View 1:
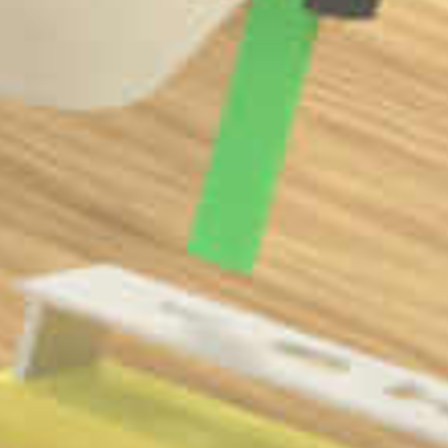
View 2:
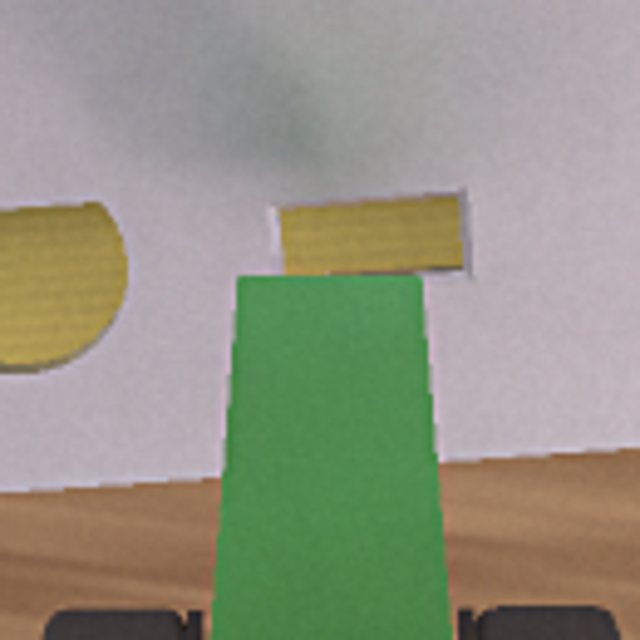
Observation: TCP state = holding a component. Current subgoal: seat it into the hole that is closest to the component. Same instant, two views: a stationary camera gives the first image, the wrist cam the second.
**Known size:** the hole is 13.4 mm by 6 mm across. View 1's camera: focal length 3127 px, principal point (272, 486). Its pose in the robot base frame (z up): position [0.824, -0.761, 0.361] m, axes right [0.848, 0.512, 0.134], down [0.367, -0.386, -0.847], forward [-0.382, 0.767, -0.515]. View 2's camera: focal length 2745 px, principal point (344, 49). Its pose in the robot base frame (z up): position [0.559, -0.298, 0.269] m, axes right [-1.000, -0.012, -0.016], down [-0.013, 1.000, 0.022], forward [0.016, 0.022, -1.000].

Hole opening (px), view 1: (190, 314)
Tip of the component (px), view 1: (219, 262)
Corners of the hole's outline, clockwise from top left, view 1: (154, 305), (167, 302), (226, 323), (214, 326)
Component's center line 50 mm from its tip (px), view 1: (284, 16)
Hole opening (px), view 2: (371, 243)
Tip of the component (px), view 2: (329, 311)
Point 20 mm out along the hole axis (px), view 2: (376, 358)
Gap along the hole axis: 1.2 cm
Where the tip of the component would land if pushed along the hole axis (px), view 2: (329, 246)
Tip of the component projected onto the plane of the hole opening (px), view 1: (204, 319)
